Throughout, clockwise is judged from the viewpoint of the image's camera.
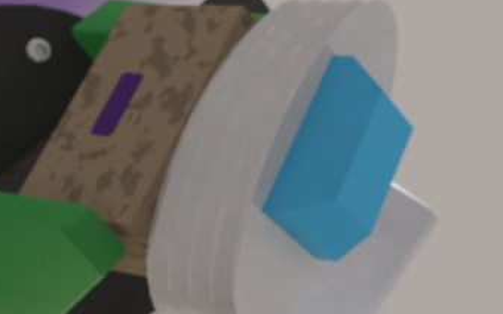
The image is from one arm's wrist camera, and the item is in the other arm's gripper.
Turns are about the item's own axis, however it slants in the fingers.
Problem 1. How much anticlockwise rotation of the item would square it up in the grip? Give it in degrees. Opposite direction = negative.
-19
